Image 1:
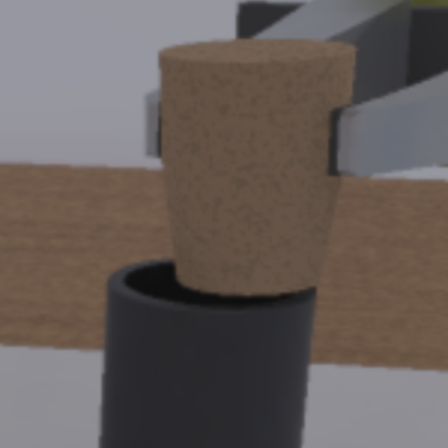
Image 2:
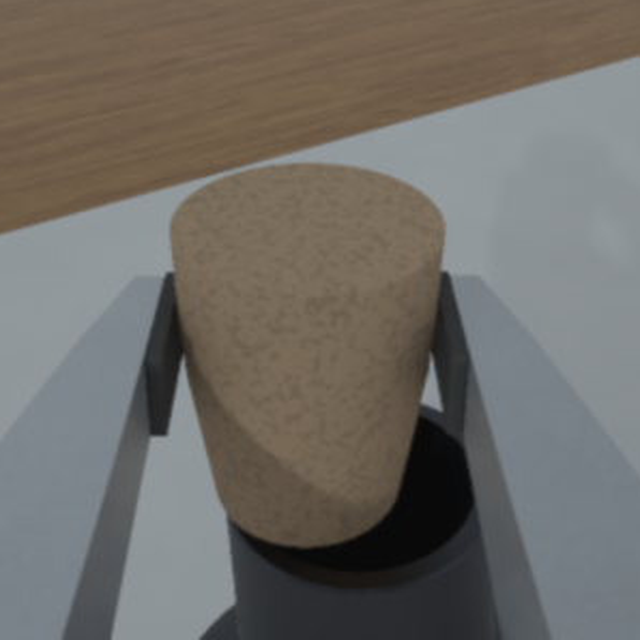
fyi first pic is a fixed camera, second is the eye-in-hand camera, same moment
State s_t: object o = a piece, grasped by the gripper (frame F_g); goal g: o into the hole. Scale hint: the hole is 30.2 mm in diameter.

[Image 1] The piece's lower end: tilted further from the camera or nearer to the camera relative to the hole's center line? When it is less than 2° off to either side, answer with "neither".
neither
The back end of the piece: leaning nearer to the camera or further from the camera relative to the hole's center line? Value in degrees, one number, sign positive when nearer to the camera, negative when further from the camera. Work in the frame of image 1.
-1
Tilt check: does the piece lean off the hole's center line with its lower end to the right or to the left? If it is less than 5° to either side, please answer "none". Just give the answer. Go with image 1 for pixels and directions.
none
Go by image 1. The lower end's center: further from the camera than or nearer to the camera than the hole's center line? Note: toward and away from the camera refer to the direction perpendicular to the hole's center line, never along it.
nearer
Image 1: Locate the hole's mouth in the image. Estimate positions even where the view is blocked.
(211, 282)
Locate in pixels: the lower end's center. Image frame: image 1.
(248, 278)
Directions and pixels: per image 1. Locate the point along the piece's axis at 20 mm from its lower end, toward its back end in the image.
(252, 158)
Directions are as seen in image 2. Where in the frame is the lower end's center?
(307, 474)
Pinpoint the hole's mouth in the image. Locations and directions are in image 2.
(360, 479)
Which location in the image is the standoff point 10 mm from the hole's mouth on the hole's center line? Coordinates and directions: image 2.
(358, 418)
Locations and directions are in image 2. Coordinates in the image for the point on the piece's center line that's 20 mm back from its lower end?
(307, 347)
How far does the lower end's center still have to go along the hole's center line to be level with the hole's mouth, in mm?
1.8 mm
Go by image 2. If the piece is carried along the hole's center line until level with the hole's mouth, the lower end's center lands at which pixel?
(308, 485)
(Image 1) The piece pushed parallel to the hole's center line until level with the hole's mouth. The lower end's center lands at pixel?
(247, 288)
